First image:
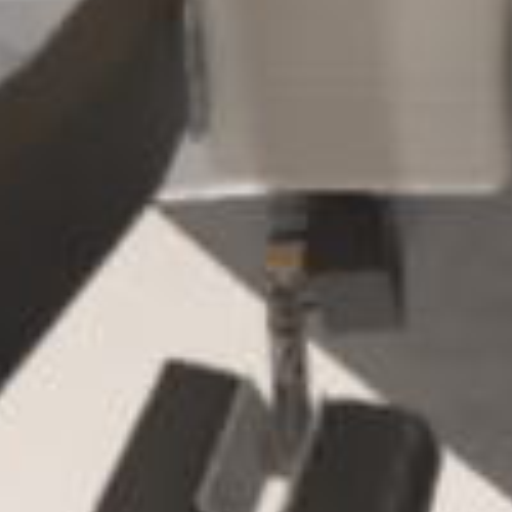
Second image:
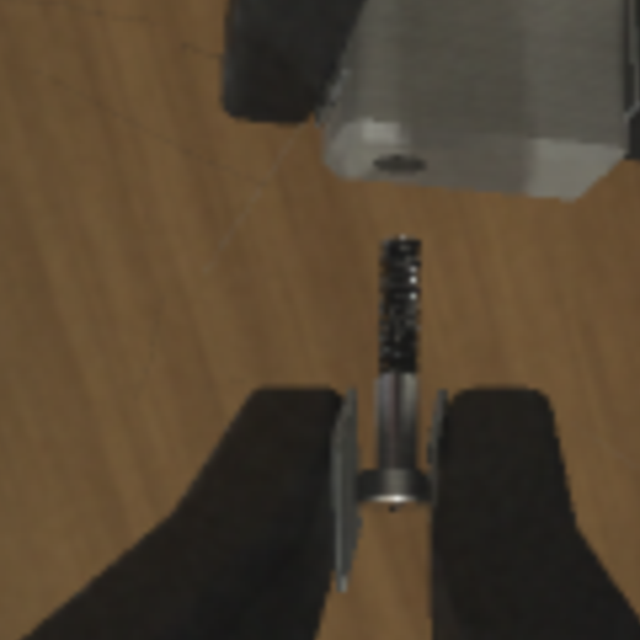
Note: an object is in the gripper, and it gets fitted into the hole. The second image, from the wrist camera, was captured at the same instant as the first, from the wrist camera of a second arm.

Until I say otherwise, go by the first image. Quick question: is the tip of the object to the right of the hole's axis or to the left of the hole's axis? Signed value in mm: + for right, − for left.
-1
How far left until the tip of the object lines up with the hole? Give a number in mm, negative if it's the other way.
-1
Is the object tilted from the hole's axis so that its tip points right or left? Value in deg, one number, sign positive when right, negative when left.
0.2
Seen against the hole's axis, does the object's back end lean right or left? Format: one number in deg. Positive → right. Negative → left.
-0.2
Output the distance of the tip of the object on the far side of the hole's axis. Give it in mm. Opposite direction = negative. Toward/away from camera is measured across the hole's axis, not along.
-4
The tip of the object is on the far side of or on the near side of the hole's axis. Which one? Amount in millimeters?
4 mm to the near side
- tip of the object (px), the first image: (282, 258)
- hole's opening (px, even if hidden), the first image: (288, 158)
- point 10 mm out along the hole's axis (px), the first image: (293, 247)
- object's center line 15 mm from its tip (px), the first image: (290, 384)
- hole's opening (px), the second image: (400, 164)
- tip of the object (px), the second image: (401, 241)
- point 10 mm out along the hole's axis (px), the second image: (397, 263)
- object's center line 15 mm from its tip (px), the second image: (397, 398)
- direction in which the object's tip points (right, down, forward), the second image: [-0.01, -0.93, 0.36]
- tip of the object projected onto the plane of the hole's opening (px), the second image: (403, 151)
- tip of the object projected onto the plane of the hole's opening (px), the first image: (277, 177)
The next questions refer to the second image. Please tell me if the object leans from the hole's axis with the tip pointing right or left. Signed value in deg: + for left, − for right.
-0.1
